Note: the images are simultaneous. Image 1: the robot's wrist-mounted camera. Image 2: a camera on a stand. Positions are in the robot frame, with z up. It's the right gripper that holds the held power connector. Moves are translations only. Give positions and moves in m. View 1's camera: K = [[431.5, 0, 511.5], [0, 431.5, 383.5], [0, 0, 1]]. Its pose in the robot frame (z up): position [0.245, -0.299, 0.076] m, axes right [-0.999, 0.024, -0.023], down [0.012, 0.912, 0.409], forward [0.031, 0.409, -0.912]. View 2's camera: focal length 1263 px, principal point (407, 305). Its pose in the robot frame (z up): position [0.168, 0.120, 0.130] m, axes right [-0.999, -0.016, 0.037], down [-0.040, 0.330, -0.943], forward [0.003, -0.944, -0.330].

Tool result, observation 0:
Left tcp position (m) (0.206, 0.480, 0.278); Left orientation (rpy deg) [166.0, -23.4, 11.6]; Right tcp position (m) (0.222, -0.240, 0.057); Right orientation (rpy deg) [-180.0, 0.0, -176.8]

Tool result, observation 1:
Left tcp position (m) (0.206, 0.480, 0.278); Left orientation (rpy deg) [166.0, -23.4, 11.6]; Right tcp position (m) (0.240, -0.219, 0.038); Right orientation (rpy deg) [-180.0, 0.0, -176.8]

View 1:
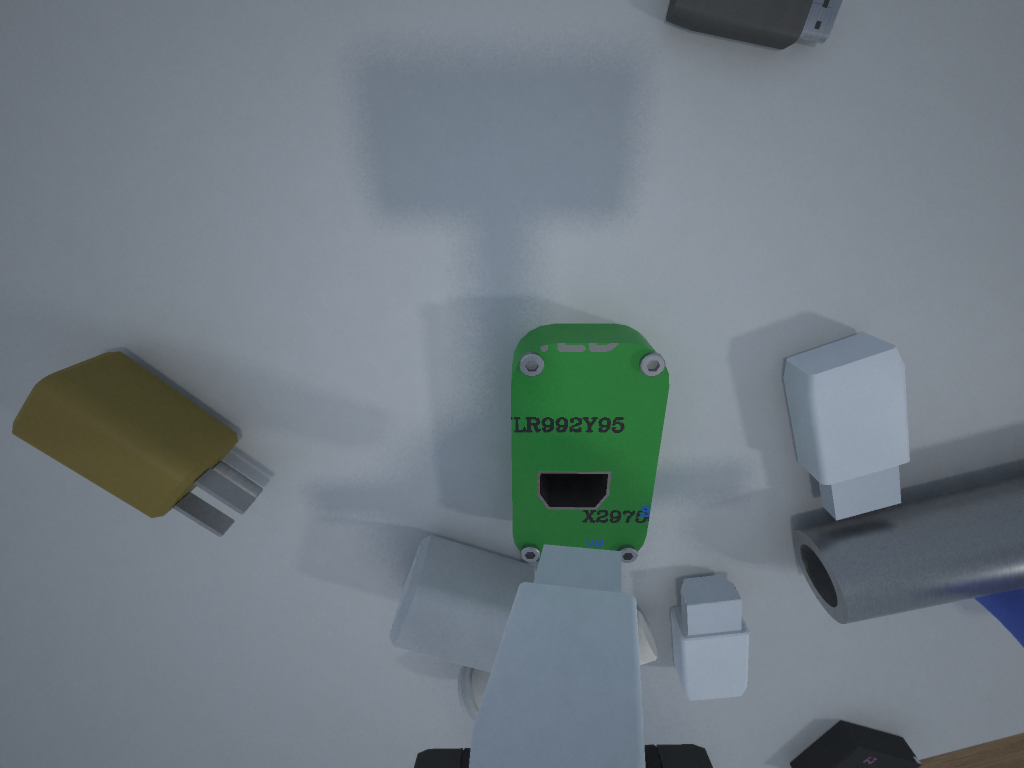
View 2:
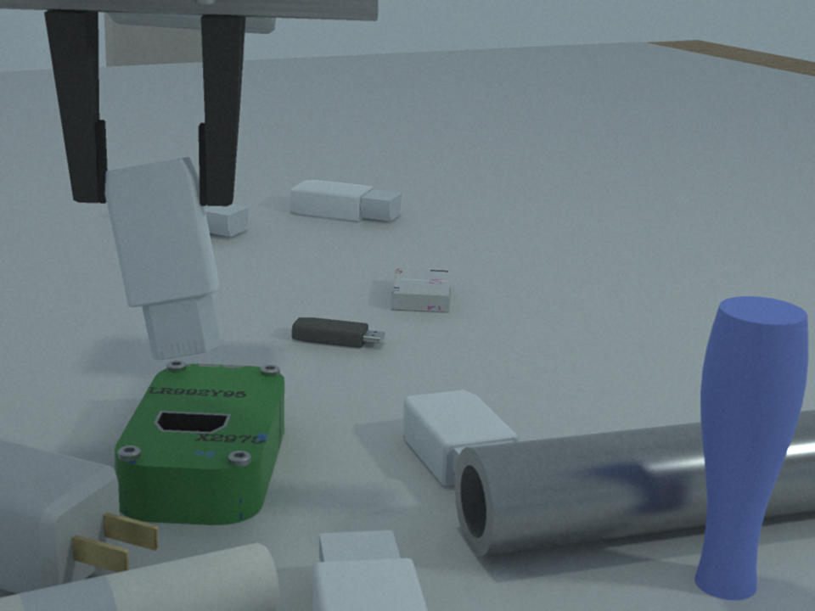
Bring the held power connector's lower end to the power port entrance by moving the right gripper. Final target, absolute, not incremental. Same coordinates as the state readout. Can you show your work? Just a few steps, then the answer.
Now at (0.240, -0.219, 0.038)
Move by (0.000, -0.005, -0.024)
x: 0.240 + 0.000 = 0.240
y: -0.219 - 0.005 = -0.224
z: 0.038 - 0.024 = 0.014
=> (0.240, -0.224, 0.014)

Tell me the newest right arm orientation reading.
[-180.0, 0.0, -176.8]
